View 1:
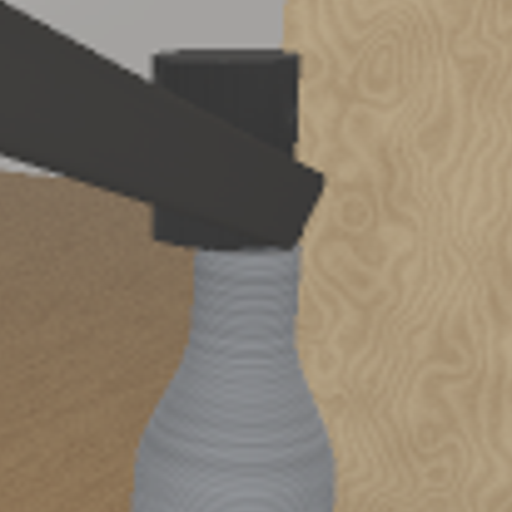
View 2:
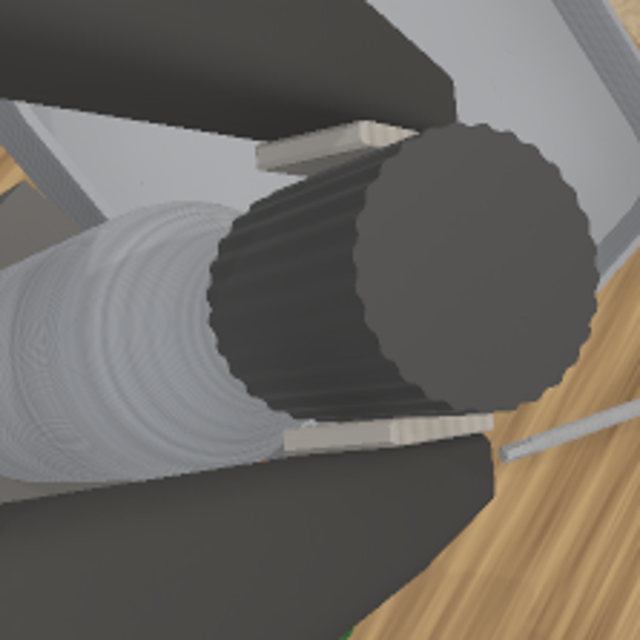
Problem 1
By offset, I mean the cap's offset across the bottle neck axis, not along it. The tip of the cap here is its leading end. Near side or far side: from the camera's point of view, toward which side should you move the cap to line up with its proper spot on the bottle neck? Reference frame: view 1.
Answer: Far side
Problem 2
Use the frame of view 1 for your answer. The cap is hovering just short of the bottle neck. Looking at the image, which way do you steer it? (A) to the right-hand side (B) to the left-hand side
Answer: A
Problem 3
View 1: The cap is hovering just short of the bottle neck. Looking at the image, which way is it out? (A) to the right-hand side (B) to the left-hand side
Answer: B
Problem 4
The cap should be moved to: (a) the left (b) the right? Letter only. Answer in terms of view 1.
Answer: b
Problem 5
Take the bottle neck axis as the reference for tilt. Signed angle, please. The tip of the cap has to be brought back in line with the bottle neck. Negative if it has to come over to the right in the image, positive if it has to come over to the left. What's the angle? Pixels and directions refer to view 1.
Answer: 2°
